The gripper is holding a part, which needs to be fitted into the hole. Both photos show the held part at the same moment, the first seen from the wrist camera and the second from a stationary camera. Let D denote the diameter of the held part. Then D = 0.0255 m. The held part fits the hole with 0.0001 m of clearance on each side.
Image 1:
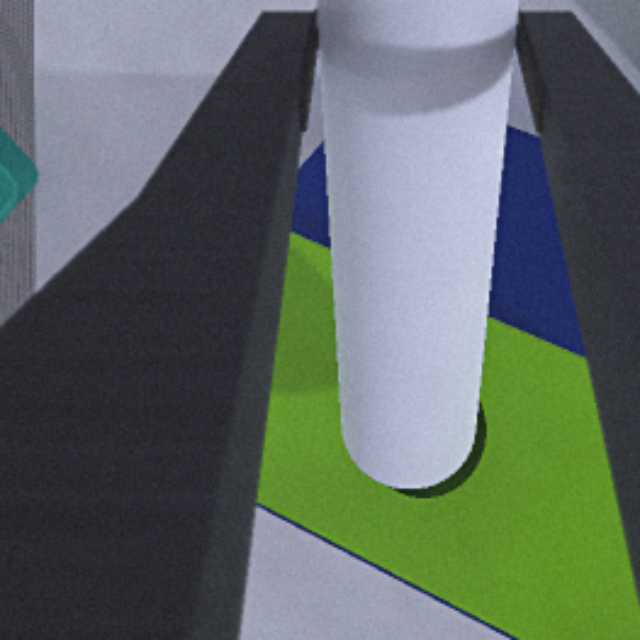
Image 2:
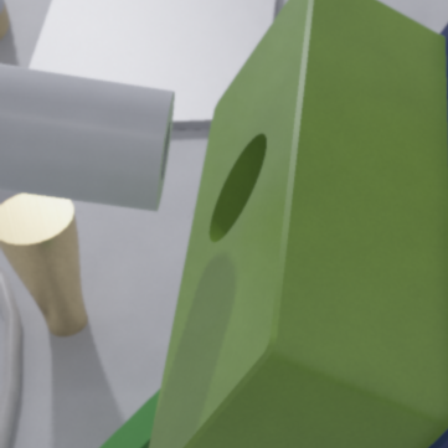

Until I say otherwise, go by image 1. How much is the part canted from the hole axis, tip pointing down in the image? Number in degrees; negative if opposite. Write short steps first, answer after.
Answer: Tip at x=408, y=422
50 mm back along its center line: x=411, y=270
If it were straight, that would be at x=363, y=377
The difference has a component of 110.0 px up in the image
At about 6.54 px/mm, that's 110.0 / 6.54 = 16.8 mm
Its back end leans asin(16.8 / 50) = 20° that way, so its tip points down in the image
=> 20
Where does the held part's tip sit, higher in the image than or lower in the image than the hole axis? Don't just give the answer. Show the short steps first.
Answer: Tip at x=408, y=422, hole at x=423, y=428
Gap along the axis ≈ 17.1 mm
Pushed straight in, it lands at x=420, y=433
Its miss has a component of 4.6 px down in the image
Scale that way ≈ 5.28 px/mm
Offset = 4.6 / 5.28 = 0.9 mm
=> lower
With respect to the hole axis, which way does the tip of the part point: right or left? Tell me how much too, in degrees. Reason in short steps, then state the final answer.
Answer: Tip at x=408, y=422
50 mm back along its center line: x=411, y=270
If it were straight, that would be at x=363, y=377
The difference has a component of 45.6 px right
At about 6.31 px/mm, that's 45.6 / 6.31 = 7.2 mm
Its back end leans asin(7.2 / 50) = 8° that way, so its tip points left
=> left, 8 degrees
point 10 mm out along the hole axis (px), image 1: x=416, y=422
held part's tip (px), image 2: x=165, y=151
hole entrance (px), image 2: x=237, y=187
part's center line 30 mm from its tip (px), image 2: x=13, y=129
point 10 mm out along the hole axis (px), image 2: x=194, y=168
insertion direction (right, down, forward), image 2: [0.81, 0.40, 0.43]
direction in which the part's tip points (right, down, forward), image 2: [0.97, 0.14, 0.22]
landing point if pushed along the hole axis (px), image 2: x=239, y=184
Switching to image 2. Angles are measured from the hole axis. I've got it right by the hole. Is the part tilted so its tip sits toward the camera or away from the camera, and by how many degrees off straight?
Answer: Tip toward the camera, 14°
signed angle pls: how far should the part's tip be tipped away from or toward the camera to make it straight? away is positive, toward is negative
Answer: +14°
